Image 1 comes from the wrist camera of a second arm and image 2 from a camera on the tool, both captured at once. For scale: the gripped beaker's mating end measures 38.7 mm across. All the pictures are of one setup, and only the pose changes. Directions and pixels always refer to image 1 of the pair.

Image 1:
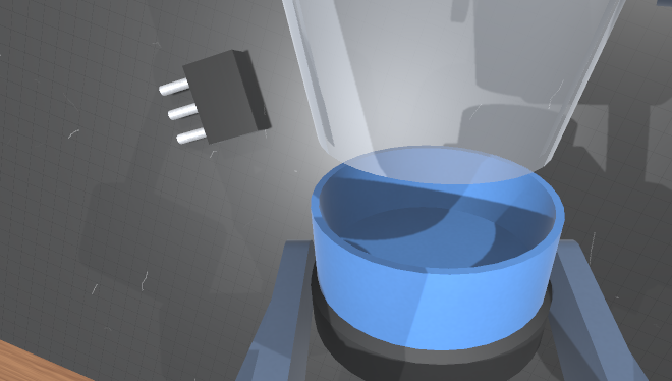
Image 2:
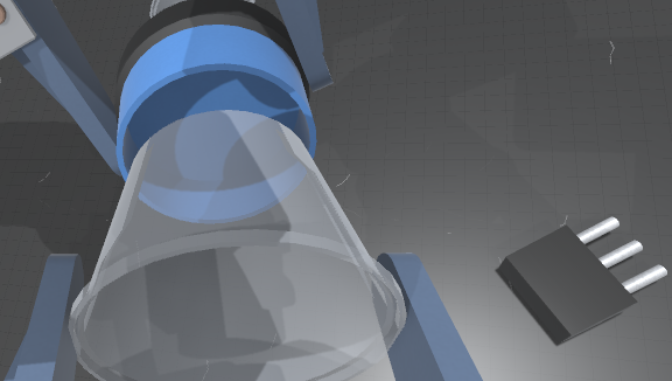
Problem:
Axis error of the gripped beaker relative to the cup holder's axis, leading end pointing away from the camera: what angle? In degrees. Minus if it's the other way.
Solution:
-3.6

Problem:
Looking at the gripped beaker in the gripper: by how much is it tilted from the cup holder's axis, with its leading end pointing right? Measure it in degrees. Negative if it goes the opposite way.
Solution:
-1.1

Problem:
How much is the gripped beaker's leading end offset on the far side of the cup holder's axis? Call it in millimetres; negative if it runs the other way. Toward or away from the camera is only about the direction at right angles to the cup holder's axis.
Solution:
-2.6

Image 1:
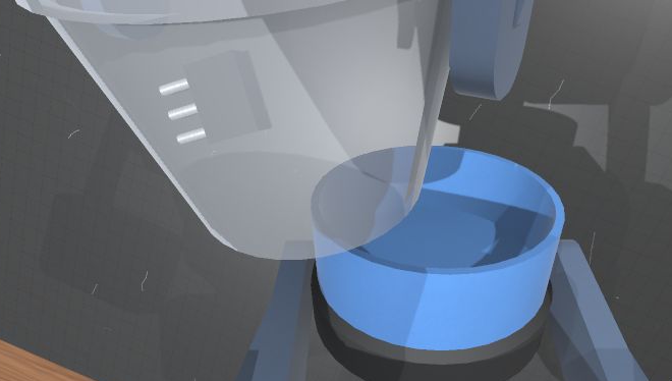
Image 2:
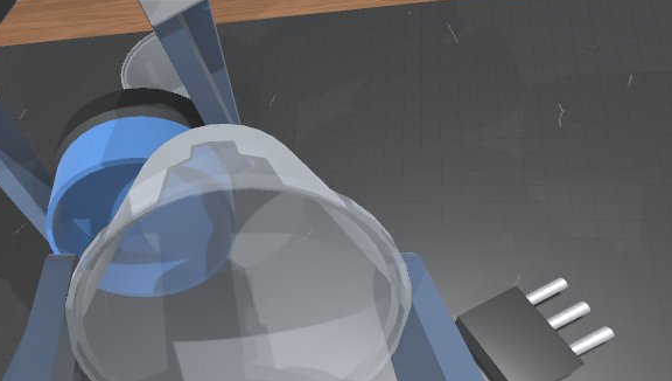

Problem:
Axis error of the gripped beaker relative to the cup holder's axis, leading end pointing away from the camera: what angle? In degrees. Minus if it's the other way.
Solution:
7.1

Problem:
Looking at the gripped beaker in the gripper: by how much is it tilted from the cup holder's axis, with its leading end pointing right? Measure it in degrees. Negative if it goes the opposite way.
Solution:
4.3

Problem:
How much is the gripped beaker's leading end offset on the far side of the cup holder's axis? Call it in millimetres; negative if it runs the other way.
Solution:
-3.1
